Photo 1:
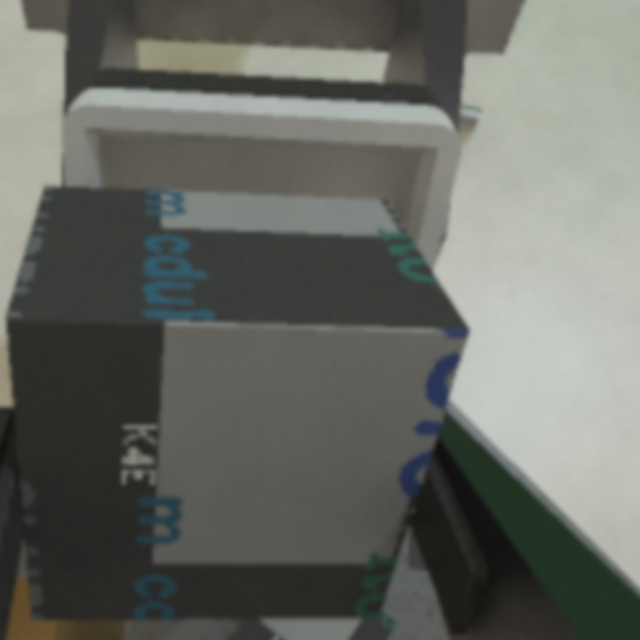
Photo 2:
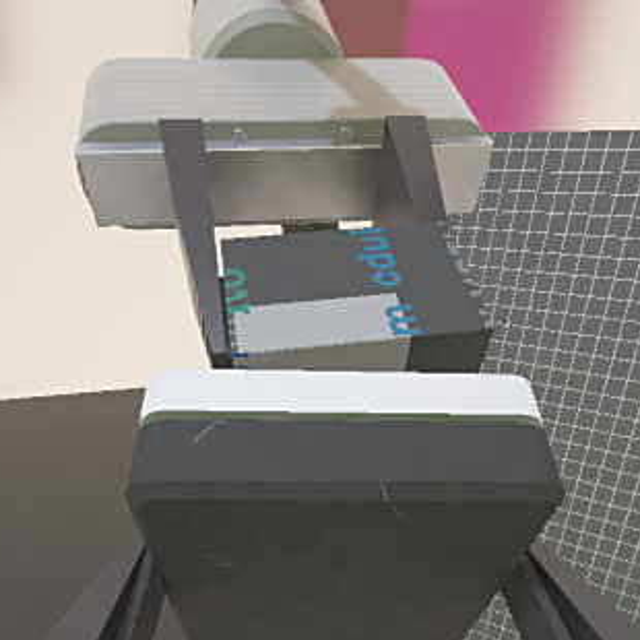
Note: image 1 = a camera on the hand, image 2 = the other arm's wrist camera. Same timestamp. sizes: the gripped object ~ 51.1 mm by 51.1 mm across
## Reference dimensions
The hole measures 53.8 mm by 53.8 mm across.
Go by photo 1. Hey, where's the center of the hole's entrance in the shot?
[247, 290]
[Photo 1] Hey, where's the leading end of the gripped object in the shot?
[206, 336]
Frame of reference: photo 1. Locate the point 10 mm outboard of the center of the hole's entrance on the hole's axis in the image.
[246, 319]
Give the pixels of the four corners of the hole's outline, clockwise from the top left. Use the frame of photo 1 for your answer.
[95, 140], [423, 158], [371, 412], [109, 393]
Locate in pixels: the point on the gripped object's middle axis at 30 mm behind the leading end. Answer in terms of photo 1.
[220, 458]
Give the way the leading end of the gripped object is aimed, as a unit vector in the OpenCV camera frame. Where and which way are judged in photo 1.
[-0.06, -0.56, 0.83]
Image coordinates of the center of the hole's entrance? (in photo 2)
[332, 487]
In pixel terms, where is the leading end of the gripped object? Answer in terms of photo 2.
[358, 427]
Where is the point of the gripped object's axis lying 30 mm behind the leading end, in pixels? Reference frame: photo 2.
[335, 338]
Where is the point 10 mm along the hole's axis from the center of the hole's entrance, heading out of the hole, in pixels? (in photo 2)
[330, 450]
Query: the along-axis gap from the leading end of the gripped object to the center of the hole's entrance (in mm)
16.4 mm
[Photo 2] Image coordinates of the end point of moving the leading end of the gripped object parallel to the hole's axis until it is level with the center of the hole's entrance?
[363, 486]
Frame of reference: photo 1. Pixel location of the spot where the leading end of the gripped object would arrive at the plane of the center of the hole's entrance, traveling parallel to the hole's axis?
[212, 286]
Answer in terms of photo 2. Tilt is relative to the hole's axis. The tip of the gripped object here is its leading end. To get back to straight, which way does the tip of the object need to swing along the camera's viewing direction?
Toward the camera
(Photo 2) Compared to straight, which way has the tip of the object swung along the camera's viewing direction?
Away from the camera
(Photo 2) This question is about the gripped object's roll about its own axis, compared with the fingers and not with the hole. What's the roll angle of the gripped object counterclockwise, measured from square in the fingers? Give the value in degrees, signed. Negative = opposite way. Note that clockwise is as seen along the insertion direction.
-2
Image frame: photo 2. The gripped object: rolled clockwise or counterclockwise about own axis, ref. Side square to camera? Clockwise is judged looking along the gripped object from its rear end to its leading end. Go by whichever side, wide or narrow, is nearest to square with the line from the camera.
Counterclockwise
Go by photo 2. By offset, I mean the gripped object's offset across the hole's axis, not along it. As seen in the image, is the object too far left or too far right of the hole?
Too far right
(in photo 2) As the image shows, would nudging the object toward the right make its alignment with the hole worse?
Yes
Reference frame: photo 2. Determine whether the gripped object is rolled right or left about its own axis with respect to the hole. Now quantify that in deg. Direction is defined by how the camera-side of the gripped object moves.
Left, 2°
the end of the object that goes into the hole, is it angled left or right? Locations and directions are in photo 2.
right
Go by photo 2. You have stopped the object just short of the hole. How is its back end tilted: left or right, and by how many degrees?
Left, 7°
